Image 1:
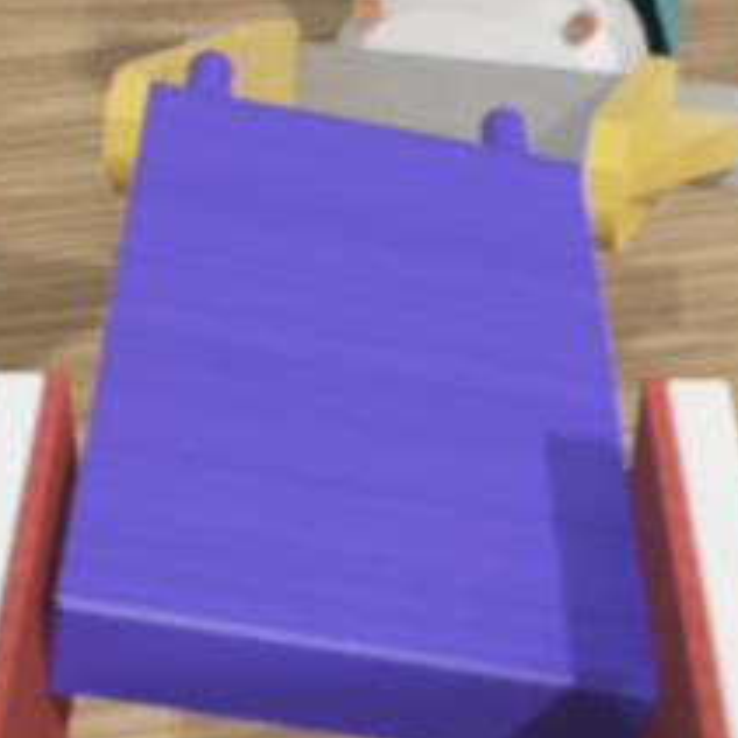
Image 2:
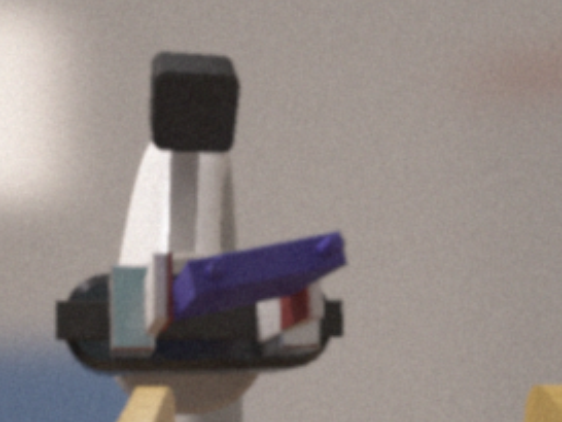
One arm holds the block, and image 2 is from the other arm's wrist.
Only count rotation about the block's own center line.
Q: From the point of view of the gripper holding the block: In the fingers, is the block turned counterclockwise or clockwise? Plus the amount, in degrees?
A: 12 degrees clockwise
